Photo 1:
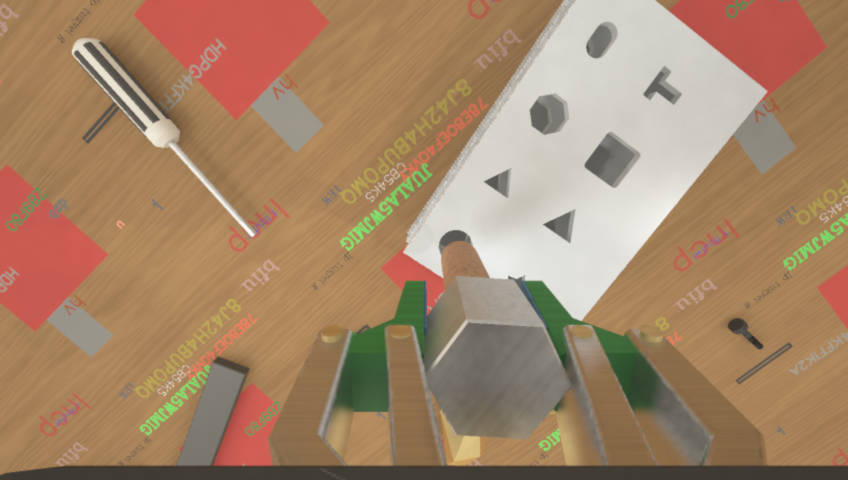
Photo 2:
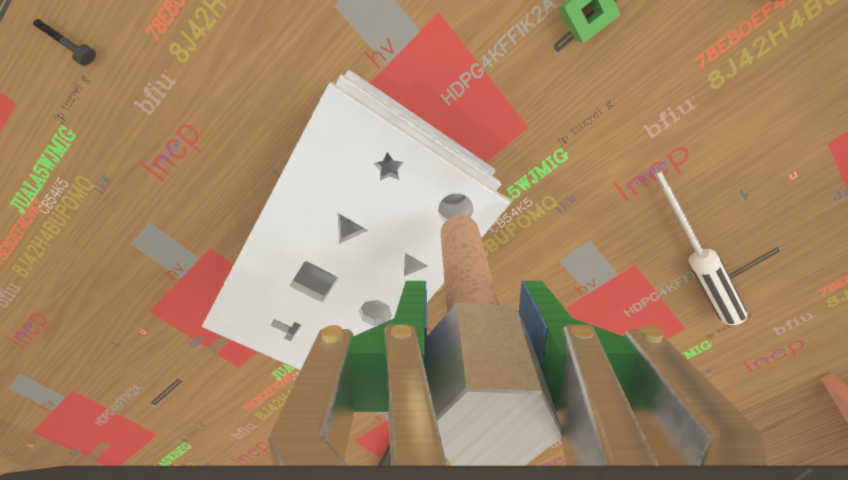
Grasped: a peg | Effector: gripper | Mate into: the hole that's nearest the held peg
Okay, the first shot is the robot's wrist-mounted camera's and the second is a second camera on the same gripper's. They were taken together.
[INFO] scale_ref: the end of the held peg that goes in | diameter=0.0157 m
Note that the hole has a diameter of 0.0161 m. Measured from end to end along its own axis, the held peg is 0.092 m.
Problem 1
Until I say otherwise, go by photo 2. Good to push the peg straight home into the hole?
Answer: Yes. It's lined up and straight, so slide it straight in.
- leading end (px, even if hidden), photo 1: (459, 258)
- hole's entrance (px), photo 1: (455, 246)
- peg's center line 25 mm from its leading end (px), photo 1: (465, 276)
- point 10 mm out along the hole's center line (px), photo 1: (457, 251)
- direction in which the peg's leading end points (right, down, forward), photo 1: [0.00, -0.22, 0.98]
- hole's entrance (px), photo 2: (455, 209)
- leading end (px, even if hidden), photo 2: (459, 230)
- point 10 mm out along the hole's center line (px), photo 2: (457, 219)
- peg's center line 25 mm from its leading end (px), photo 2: (465, 263)
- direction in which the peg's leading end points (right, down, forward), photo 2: [0.00, -0.48, 0.88]
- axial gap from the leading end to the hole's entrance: 20.7 mm
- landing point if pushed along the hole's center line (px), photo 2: (455, 209)
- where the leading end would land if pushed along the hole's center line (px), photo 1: (455, 246)
